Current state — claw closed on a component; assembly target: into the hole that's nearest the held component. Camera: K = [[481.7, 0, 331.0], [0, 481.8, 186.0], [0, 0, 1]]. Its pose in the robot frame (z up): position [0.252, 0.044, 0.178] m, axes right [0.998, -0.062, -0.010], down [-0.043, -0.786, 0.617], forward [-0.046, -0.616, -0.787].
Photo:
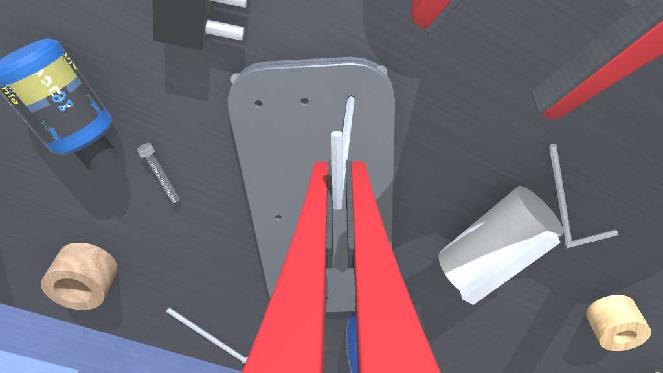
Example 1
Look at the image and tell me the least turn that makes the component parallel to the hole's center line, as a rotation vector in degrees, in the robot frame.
[2, 5, 0]

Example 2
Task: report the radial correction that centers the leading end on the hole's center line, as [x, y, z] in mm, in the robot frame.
[0.0, 0.0, 0.0]

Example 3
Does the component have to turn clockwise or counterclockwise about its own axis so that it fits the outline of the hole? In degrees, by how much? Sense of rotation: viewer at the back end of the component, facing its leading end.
Can't tell exactly from this view: probably between 4° clockwise and 29° counterclockwise. I'd look again from closer, or from another side.

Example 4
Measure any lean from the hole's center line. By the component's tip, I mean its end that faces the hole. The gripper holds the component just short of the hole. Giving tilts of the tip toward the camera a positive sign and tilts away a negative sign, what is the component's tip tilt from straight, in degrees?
-2°

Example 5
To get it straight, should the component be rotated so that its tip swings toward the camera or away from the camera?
Toward the camera

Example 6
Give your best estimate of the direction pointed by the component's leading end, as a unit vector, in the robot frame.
[0.08, -0.03, -1.00]

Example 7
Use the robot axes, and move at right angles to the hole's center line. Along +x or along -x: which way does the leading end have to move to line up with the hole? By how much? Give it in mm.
0.0 mm
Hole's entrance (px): (351, 99)
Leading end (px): (351, 99)
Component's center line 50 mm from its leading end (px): (341, 172)
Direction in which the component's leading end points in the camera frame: [0.09, -0.60, 0.80]
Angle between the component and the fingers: 5°

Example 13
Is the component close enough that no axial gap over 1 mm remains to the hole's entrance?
Yes
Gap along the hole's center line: 0.3 mm
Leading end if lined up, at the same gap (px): (351, 99)
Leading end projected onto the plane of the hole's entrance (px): (351, 99)
